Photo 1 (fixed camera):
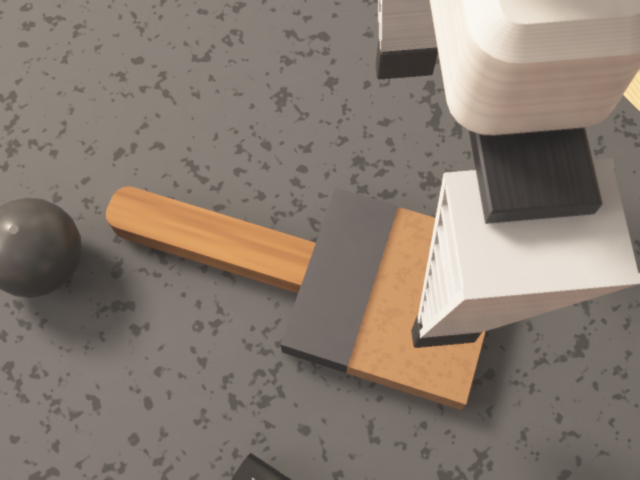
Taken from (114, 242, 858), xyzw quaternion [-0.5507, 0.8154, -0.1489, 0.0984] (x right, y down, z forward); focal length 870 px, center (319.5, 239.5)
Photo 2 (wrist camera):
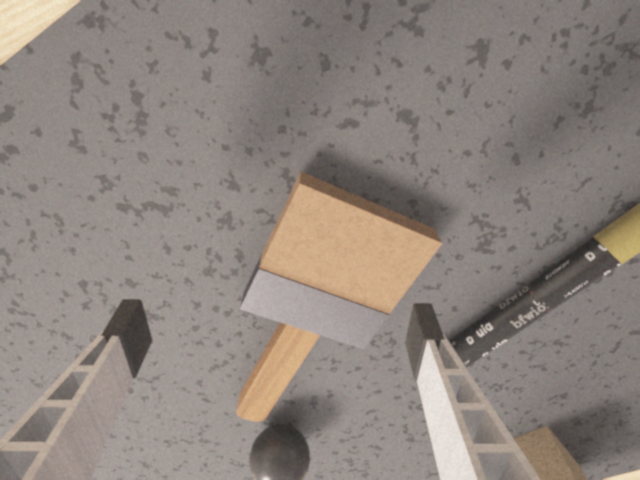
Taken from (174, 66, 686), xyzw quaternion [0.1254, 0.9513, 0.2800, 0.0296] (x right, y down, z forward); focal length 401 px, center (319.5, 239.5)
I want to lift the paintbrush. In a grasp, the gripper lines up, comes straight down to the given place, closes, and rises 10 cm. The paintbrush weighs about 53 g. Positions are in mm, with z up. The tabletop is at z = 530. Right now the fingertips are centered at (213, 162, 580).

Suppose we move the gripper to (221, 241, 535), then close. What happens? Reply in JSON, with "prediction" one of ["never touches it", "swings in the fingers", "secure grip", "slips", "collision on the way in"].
{"prediction": "secure grip"}

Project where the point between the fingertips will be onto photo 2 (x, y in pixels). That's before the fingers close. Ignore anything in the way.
(313, 367)
